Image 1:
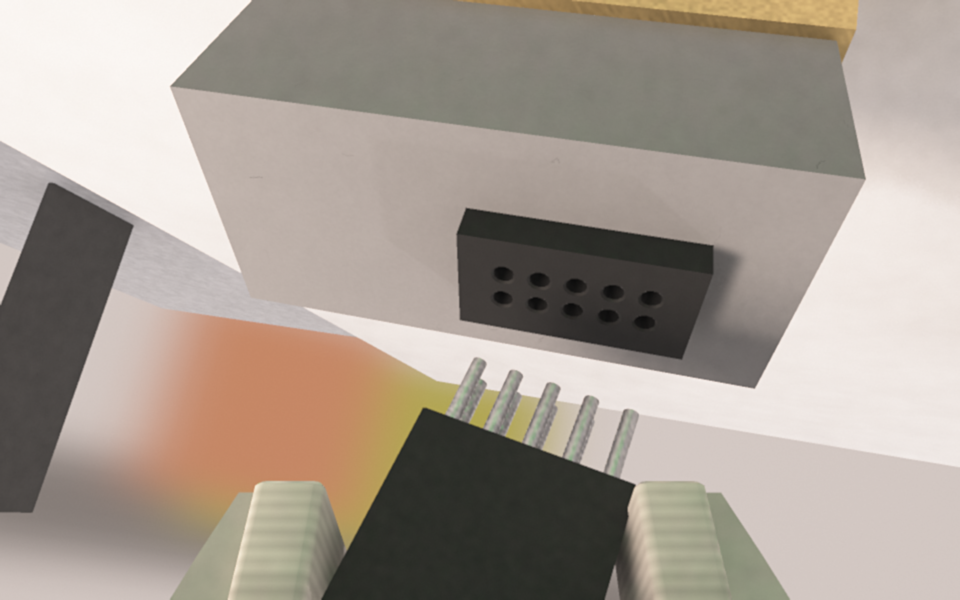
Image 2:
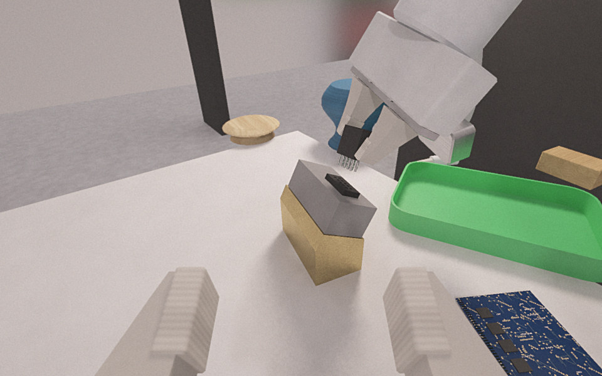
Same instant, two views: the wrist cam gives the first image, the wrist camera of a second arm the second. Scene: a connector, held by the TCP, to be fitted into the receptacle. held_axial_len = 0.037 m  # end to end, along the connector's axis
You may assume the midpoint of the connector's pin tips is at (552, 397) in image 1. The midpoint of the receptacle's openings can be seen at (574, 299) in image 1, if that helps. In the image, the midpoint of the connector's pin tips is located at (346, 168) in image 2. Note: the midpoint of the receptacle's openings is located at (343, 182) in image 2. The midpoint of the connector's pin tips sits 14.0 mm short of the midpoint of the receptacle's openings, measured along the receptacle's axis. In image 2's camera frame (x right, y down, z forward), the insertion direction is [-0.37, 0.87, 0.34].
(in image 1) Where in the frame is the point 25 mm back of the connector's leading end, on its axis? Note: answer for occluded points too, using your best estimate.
(478, 580)
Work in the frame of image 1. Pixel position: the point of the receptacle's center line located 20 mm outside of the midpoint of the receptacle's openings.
(551, 421)
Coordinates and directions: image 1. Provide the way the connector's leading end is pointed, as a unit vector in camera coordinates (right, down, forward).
[0.38, -0.72, 0.57]
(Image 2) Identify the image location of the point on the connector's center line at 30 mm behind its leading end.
(356, 135)
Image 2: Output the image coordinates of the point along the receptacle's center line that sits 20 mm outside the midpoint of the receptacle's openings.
(352, 163)
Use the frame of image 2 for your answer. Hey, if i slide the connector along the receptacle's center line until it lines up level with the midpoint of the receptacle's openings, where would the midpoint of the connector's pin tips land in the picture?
(339, 181)
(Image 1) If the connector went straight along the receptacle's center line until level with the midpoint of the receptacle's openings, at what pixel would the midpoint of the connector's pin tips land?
(567, 316)
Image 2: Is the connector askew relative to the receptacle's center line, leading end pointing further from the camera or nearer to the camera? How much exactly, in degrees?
nearer, 5.8°
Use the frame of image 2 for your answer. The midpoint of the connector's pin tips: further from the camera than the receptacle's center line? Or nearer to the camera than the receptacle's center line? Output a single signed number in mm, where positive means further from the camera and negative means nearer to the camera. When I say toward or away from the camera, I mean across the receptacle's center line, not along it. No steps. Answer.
-2
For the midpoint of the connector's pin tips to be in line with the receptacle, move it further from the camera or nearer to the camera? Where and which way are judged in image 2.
further
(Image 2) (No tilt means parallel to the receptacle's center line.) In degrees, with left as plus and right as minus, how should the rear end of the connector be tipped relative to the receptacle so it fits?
-8.0°
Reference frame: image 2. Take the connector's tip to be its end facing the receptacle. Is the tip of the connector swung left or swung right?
It's swung right.
